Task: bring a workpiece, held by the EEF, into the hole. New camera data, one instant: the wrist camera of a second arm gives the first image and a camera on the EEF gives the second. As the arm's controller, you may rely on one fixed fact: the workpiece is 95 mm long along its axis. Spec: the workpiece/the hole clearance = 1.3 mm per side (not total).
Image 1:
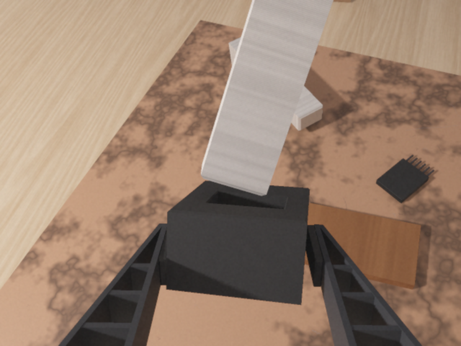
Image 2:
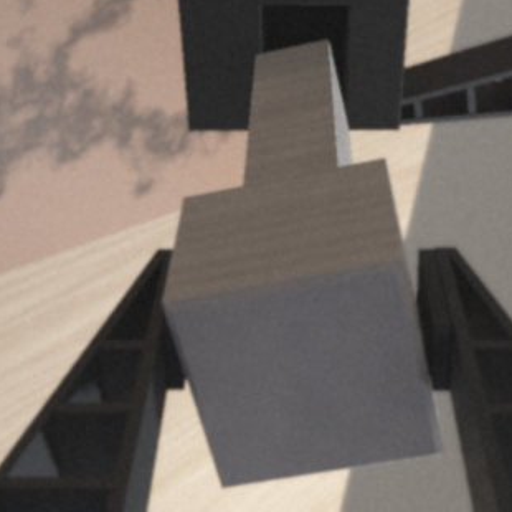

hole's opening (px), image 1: (248, 199)
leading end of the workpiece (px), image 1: (231, 182)
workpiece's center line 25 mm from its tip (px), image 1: (256, 106)
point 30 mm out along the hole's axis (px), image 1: (253, 104)
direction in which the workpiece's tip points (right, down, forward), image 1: [-0.30, 0.93, 0.23]
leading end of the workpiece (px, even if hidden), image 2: (303, 92)
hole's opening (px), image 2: (304, 54)
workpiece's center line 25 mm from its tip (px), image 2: (304, 144)
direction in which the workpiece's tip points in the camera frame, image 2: [0.05, -0.40, 0.91]
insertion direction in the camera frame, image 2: [0.05, -0.63, 0.77]
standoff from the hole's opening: 5.1 mm
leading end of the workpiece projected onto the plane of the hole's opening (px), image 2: (303, 77)
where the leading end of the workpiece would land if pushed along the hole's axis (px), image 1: (231, 197)
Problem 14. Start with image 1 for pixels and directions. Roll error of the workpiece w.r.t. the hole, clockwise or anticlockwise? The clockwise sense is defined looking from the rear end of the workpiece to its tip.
anticlockwise
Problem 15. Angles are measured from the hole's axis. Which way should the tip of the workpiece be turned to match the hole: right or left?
Right
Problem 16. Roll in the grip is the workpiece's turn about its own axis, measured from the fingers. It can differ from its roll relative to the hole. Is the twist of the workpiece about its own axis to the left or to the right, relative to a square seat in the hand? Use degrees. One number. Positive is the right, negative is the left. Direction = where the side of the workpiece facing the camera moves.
+12
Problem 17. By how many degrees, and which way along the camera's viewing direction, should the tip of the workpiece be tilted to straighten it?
2° toward the camera
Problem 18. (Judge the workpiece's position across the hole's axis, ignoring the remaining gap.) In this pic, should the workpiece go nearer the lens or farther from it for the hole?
Nearer
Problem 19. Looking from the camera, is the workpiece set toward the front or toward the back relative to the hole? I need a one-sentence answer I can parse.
It is set toward the back.
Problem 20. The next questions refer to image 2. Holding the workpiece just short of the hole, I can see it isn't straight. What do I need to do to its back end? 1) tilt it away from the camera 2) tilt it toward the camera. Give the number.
1
